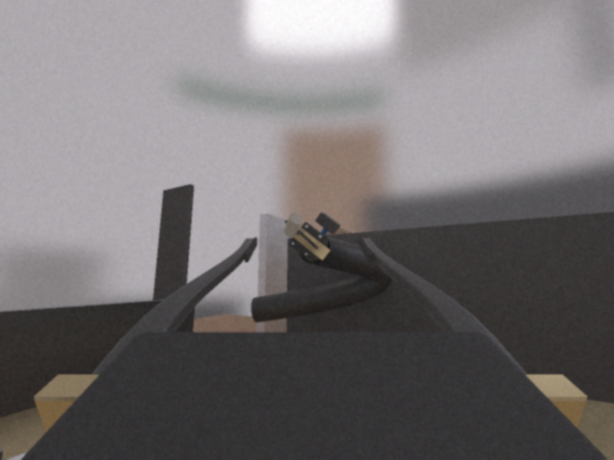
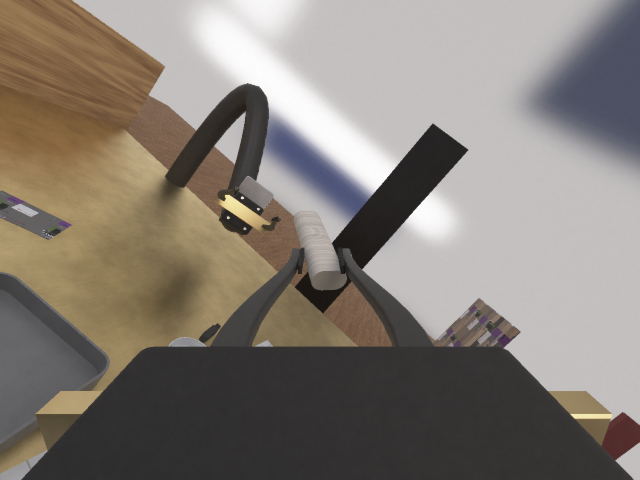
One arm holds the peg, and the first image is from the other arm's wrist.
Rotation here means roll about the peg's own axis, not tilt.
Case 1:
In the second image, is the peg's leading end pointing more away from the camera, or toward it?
away
